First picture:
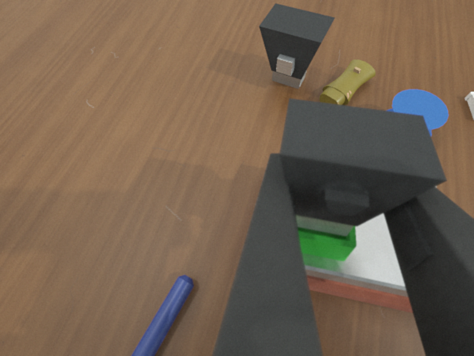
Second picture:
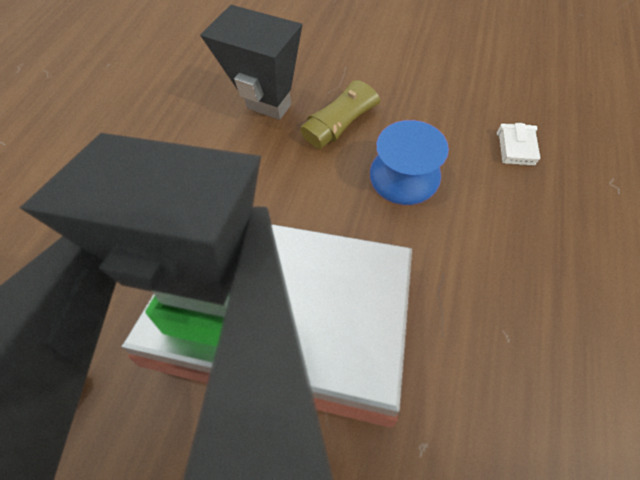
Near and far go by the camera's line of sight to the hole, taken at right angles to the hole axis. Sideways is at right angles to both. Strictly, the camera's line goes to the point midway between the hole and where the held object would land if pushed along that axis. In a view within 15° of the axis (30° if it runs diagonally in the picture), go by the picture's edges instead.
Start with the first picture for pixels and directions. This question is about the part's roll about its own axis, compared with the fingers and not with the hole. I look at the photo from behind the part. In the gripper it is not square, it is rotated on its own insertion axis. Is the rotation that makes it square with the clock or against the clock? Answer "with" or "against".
against

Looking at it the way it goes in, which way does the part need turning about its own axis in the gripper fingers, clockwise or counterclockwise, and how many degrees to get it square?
13° counterclockwise

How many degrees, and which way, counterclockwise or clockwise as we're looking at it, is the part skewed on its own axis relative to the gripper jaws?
13 degrees clockwise
